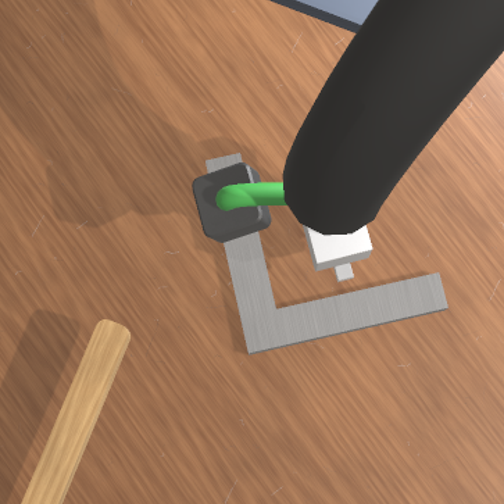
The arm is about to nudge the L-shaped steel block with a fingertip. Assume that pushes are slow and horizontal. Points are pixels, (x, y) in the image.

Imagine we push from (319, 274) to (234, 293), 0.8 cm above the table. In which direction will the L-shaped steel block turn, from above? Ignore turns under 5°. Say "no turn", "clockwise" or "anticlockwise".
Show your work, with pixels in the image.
In the image, it goes mostly left.
The center of mass is at (297, 278).
The push's line passes through the center of mass.
Pushing left, through the center of mass, slides it with almost no turn.
Answer: no turn
